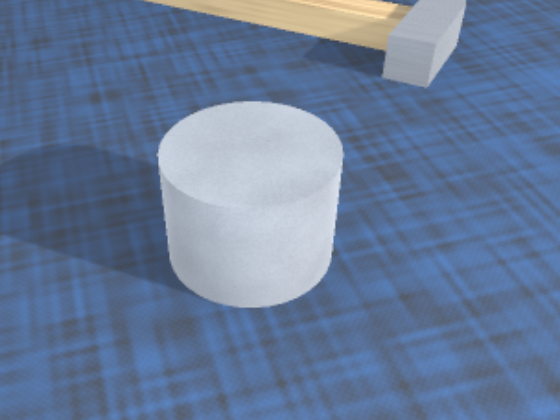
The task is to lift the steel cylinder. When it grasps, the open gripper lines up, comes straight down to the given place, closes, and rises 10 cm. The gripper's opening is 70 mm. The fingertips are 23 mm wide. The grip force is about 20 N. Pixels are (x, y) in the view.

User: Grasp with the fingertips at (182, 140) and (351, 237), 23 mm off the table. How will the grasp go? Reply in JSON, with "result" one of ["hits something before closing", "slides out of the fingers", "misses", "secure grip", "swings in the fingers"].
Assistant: {"result": "secure grip"}
